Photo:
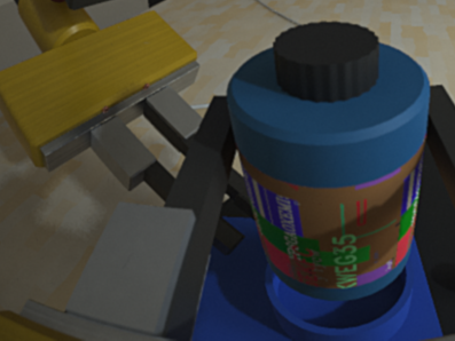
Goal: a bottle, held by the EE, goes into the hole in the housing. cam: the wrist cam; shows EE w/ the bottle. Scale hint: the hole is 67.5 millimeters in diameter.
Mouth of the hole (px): (339, 273)
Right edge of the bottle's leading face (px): (404, 235)
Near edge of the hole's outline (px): (344, 328)
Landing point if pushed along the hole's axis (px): (340, 278)
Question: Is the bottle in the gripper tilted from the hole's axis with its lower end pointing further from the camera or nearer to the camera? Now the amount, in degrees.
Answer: Further, 3 degrees
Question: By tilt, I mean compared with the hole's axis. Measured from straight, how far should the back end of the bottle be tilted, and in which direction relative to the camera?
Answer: 3°, away from the camera
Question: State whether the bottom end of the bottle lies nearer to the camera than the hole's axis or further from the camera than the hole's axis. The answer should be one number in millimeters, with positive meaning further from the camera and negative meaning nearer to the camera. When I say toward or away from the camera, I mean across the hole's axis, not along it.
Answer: -4
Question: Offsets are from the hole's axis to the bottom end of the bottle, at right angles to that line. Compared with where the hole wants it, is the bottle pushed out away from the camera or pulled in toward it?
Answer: Pulled in
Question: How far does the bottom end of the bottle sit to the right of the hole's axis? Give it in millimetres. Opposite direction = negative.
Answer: 1
